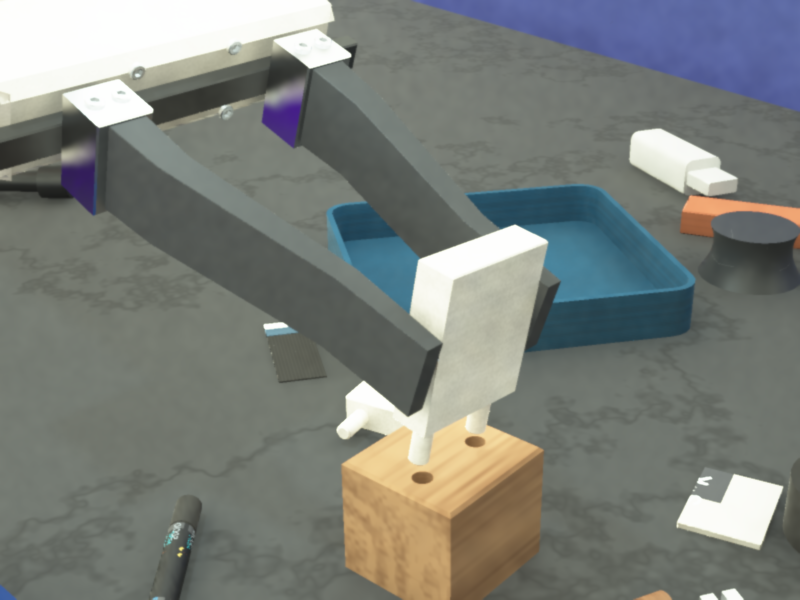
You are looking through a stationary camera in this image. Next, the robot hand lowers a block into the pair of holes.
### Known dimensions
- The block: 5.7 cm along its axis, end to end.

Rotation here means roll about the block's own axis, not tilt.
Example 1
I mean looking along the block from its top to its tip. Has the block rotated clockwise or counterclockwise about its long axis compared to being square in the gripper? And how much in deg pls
Counterclockwise, 1.6 degrees
